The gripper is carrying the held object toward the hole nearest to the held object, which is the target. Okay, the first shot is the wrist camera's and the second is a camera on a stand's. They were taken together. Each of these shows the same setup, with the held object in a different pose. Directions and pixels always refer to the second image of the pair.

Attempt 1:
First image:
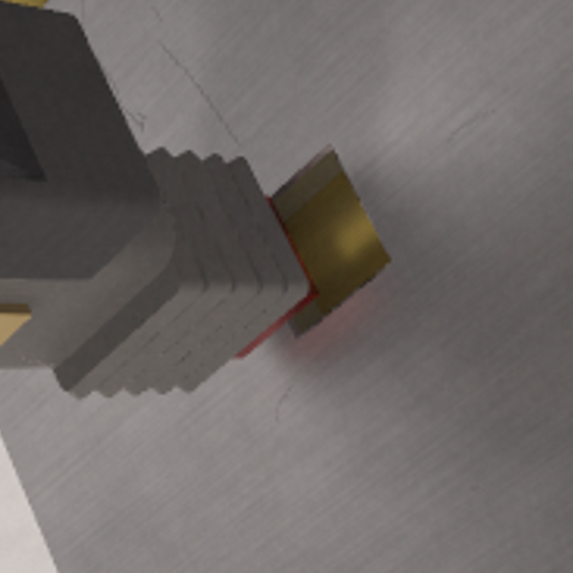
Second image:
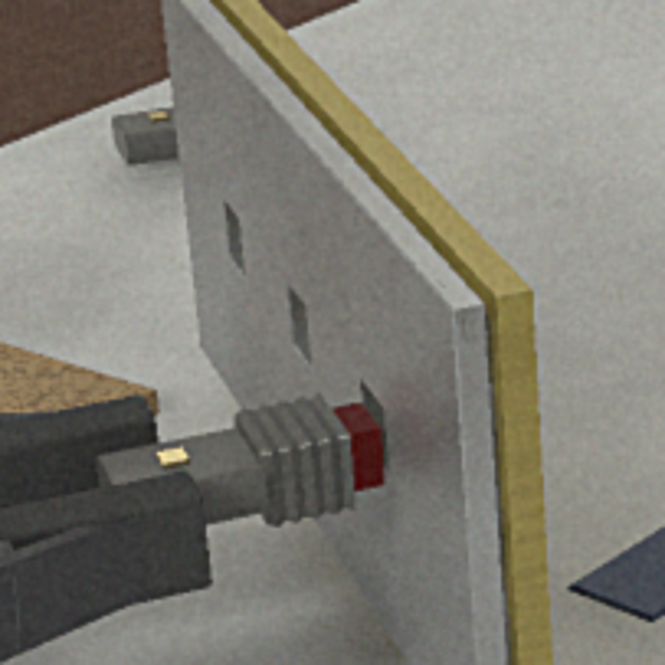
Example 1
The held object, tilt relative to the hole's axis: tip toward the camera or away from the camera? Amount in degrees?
0°

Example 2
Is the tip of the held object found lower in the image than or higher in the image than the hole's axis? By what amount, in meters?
lower, 0.0025 m

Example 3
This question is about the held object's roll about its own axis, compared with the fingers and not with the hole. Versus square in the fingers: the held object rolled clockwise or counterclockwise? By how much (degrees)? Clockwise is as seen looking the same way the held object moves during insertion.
0°

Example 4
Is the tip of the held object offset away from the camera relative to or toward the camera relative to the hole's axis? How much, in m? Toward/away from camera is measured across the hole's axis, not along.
toward, 0.0050 m
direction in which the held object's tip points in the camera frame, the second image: [0.93, -0.20, 0.32]

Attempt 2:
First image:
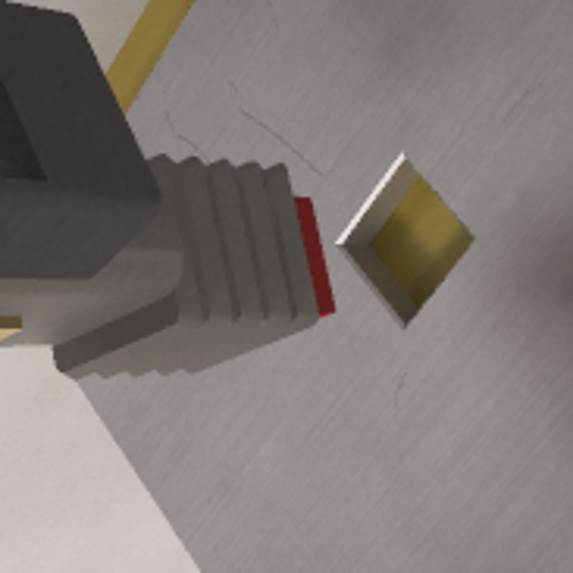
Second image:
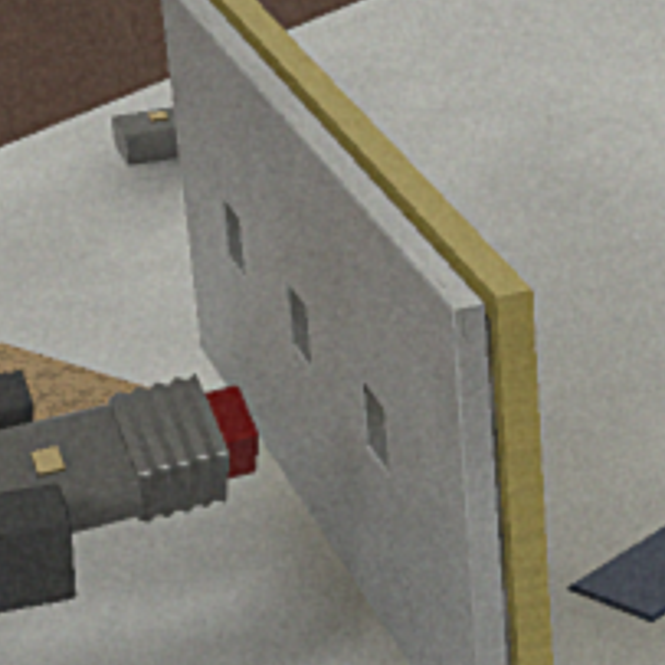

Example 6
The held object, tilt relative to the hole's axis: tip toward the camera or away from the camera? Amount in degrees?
away, 1°

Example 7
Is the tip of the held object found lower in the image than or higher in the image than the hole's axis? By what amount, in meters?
higher, 0.0041 m

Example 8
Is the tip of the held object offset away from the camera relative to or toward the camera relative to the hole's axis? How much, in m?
toward, 0.0023 m
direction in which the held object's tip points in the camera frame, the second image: [0.91, -0.24, 0.34]

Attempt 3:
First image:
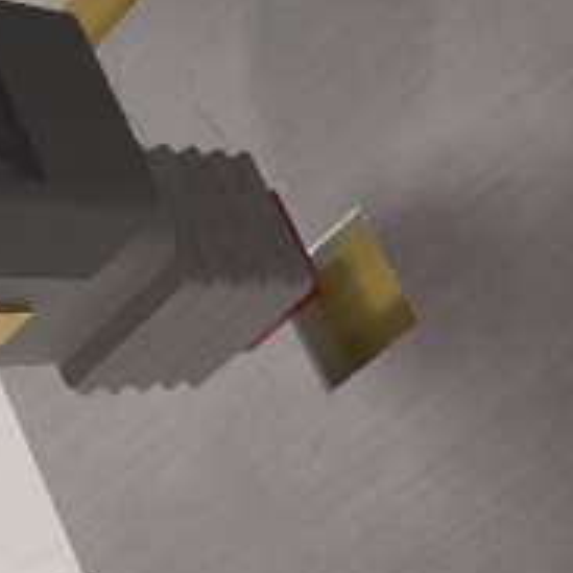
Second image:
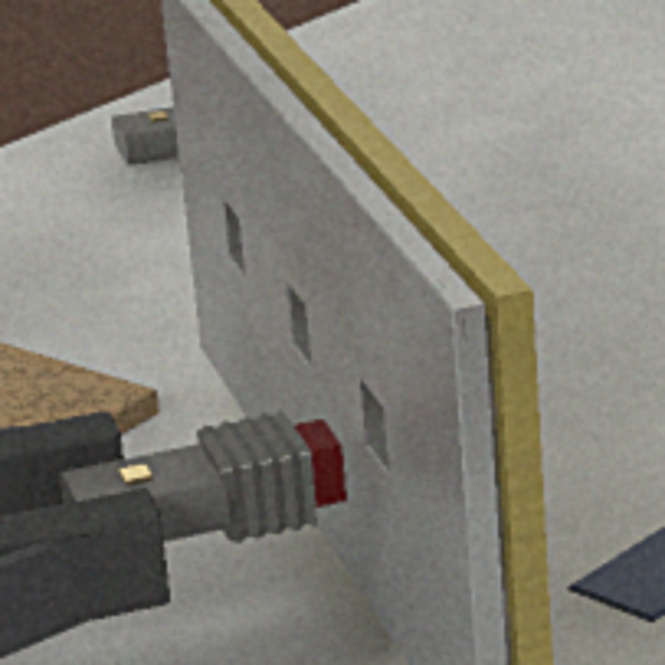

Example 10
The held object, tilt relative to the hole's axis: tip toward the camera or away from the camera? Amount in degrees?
0°

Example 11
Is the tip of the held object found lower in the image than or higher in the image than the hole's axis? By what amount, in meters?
lower, 0.0038 m

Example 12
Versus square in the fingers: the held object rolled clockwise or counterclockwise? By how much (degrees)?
0°

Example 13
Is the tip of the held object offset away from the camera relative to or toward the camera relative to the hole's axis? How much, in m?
away, 0.0010 m
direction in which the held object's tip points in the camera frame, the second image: [0.93, -0.20, 0.32]

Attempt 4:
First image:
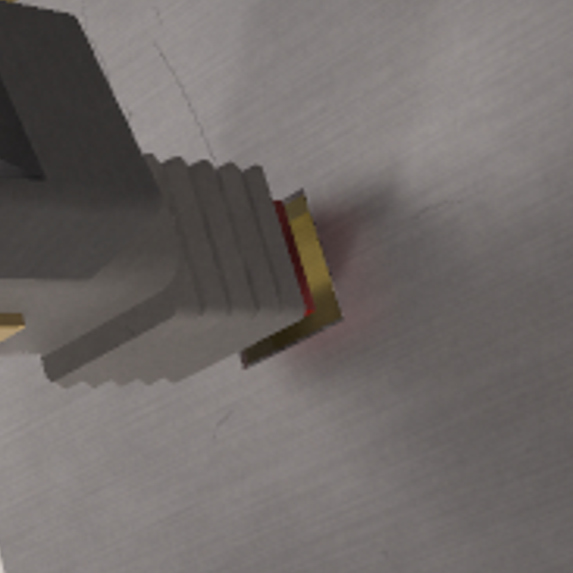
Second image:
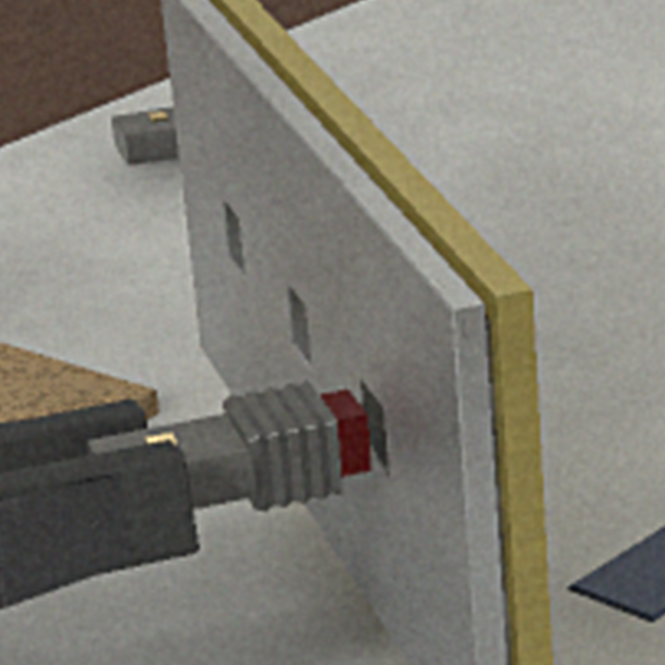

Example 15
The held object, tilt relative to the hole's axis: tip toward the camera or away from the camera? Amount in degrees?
0°

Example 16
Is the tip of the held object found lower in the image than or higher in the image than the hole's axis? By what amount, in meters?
higher, 0.0002 m

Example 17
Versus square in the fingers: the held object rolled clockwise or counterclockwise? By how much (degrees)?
clockwise, 11°

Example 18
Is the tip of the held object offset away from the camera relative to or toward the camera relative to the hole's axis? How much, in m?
away, 0.0004 m
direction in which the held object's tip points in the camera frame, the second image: [0.93, -0.20, 0.32]

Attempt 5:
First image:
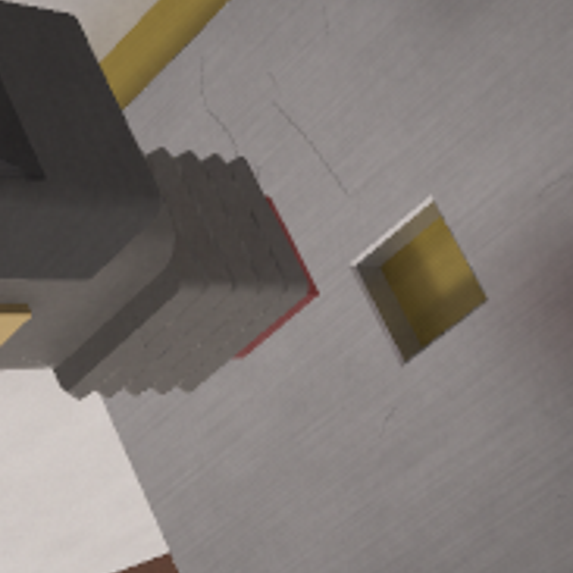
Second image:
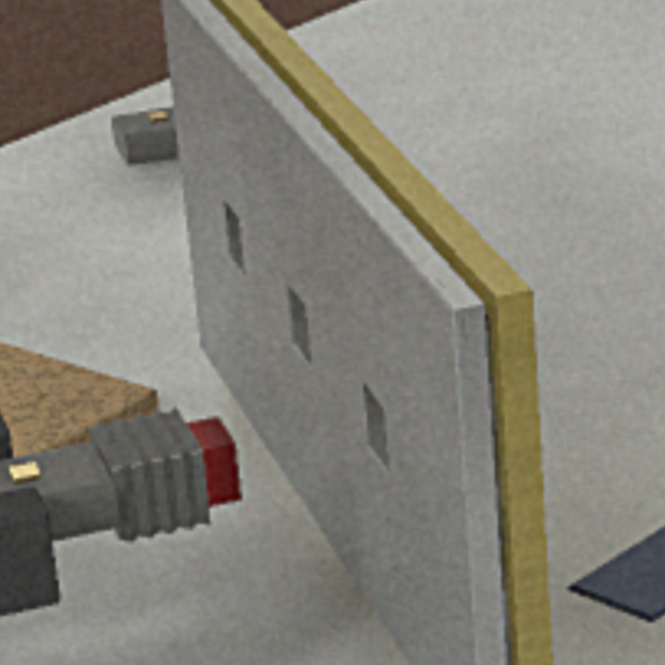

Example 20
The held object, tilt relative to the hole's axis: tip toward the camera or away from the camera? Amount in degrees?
0°

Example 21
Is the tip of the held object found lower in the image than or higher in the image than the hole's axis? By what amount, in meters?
0.0000 m

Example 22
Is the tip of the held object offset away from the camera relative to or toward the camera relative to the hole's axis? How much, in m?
0.0000 m
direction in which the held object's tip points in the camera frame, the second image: [0.93, -0.20, 0.32]

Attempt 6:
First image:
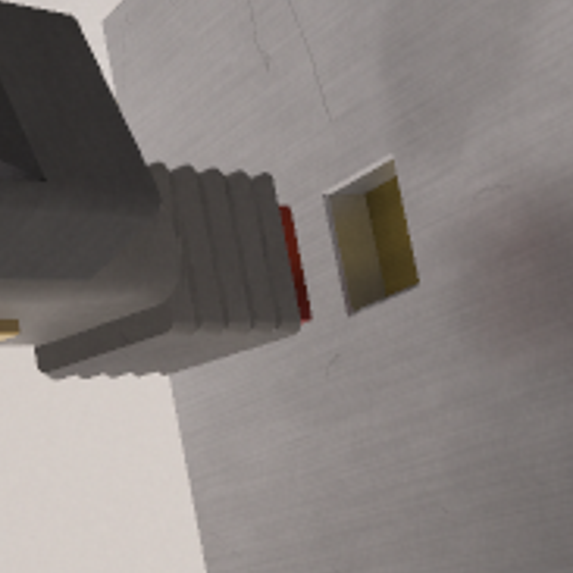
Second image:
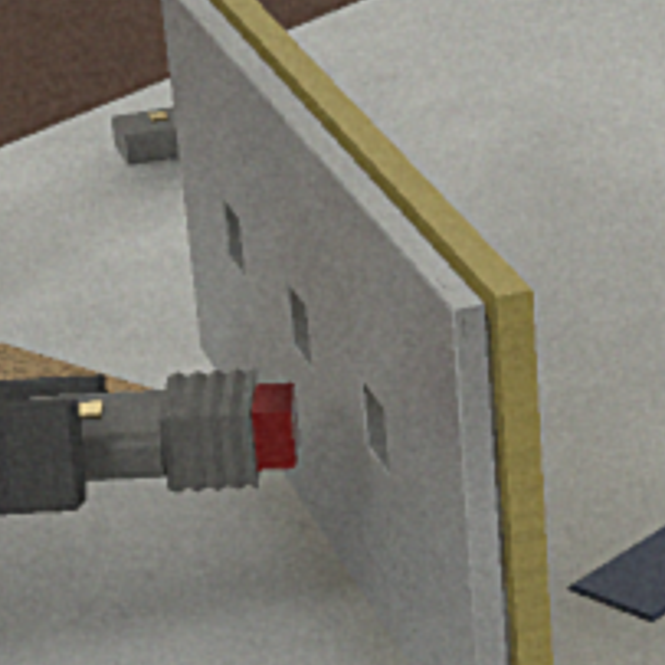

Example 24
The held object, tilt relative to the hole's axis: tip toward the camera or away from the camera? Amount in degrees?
toward, 17°

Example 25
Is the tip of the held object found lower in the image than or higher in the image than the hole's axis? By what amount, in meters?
higher, 0.0030 m

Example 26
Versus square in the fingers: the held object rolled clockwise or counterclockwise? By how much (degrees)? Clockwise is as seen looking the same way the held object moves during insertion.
clockwise, 19°

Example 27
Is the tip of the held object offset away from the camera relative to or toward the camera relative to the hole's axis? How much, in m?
toward, 0.0009 m
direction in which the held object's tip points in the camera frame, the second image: [1.00, -0.06, 0.03]
